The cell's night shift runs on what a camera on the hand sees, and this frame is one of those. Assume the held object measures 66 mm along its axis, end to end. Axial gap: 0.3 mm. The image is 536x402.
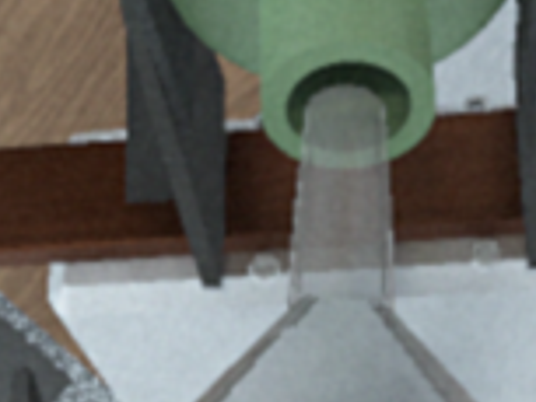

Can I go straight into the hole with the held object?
Not yet. Tilt the held object's back end 3° to the right, pivoting on its leading end. Then slide it straight in.
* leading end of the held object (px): (345, 115)
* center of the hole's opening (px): (348, 108)
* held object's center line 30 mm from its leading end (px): (339, 349)
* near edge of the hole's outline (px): (346, 61)
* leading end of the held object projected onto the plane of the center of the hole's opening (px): (345, 112)
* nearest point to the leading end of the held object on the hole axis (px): (348, 110)
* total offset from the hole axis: 0.7 mm
